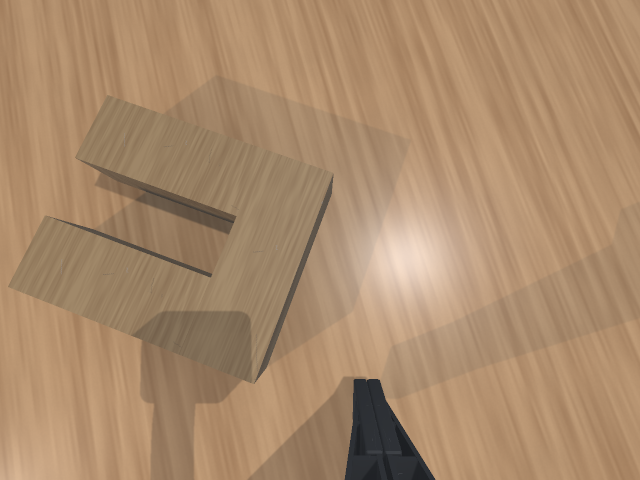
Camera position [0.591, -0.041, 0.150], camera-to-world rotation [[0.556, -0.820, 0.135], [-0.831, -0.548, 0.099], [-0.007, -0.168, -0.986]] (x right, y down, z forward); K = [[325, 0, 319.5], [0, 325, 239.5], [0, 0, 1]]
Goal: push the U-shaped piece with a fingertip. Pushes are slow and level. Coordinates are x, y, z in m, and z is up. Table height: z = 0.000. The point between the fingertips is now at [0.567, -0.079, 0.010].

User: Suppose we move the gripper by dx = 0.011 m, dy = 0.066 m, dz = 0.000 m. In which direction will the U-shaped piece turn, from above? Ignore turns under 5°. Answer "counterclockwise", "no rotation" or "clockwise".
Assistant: no rotation

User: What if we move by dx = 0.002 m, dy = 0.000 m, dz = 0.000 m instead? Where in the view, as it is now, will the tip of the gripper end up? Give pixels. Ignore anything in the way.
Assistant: [368, 395]
